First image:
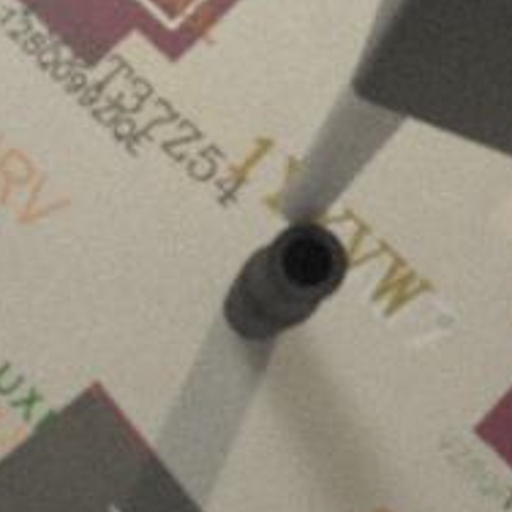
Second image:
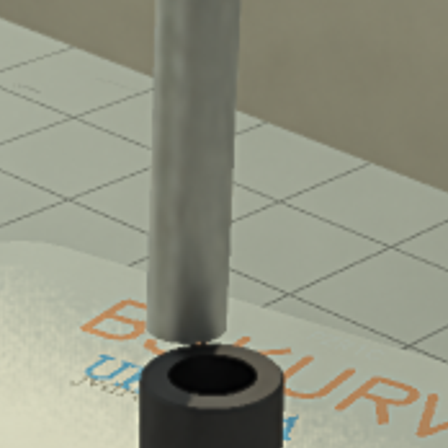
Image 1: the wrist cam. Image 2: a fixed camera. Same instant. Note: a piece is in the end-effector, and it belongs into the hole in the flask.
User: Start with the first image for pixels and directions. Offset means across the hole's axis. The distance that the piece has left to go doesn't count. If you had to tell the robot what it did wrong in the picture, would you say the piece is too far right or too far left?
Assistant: I'd say it's too far left.
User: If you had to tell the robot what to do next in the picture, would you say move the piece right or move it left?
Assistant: I'd say move it right.
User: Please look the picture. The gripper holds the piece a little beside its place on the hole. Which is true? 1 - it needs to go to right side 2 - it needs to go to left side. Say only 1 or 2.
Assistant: 1
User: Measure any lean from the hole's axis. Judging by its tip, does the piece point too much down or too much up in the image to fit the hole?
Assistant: down
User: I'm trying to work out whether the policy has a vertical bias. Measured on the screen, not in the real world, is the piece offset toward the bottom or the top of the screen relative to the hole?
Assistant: Top
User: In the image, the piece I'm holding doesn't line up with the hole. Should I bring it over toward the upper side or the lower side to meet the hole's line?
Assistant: lower
